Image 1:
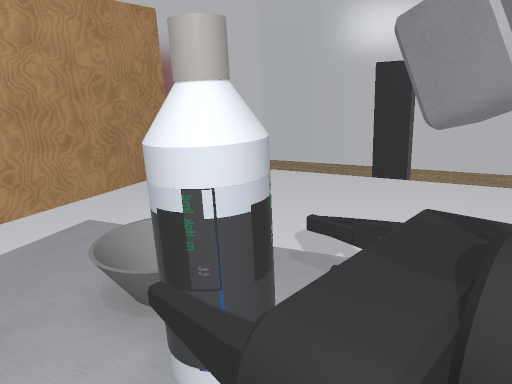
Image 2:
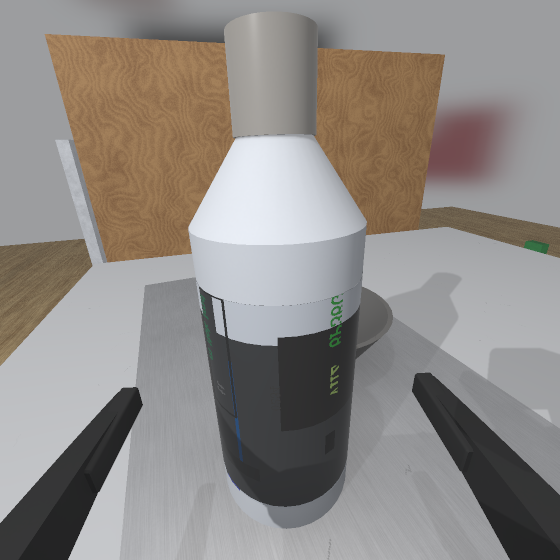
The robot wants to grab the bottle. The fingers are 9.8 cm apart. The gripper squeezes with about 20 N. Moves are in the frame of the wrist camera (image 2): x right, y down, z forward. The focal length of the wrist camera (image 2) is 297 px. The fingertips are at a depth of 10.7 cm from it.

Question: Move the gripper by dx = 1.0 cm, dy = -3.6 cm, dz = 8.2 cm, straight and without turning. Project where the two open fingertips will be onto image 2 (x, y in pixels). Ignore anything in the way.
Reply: (218, 289) and (371, 282)

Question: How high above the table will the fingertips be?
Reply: 7.7 cm

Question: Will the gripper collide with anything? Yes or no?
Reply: Yes

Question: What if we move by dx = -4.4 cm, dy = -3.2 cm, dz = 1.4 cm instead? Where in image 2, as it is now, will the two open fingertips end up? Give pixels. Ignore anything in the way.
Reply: (49, 302) and (291, 291)

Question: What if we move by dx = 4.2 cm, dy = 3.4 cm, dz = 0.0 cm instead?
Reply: (258, 491) and (528, 475)

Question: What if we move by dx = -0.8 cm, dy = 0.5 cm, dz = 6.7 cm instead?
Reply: (182, 360) and (348, 352)

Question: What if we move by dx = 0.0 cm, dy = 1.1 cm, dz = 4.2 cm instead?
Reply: (180, 384) and (375, 374)

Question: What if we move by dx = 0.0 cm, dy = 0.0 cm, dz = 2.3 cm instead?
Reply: (165, 375) and (388, 364)

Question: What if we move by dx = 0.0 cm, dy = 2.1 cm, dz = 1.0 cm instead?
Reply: (153, 439) and (401, 426)

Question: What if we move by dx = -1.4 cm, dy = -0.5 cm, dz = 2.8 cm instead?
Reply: (139, 359) and (354, 349)

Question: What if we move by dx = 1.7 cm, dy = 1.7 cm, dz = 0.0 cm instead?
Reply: (189, 444) and (460, 429)
